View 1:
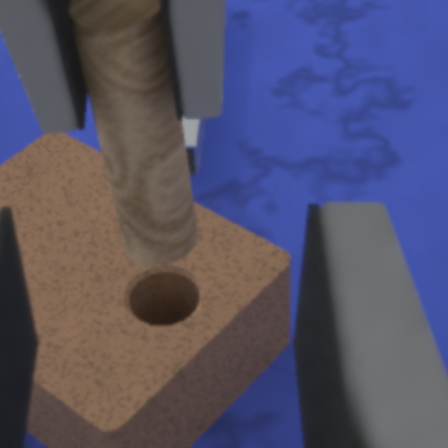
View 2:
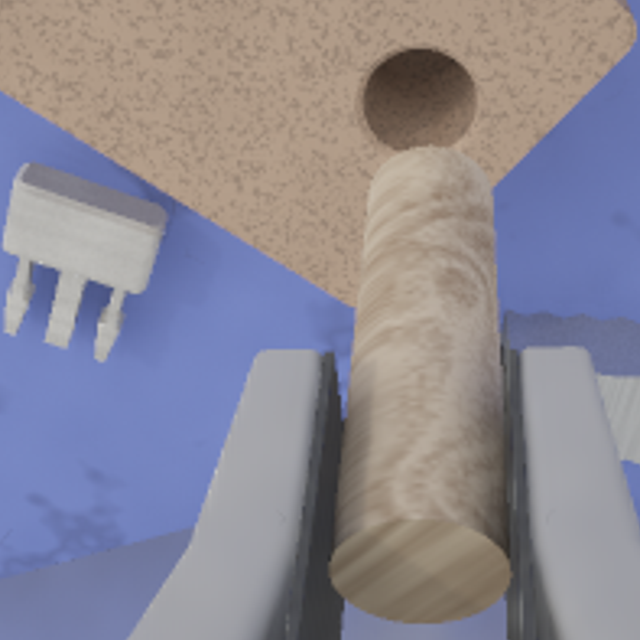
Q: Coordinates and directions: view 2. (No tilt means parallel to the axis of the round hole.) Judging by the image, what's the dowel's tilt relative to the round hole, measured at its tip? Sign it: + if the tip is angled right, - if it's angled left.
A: 2°
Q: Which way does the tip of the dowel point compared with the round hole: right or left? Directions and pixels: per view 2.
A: Right
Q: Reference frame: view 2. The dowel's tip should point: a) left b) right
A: a
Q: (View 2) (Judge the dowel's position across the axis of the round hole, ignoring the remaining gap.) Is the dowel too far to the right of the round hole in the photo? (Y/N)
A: Y
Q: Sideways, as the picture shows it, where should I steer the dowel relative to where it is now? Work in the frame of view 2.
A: Further left
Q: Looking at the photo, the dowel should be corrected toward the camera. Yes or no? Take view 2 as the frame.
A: Yes
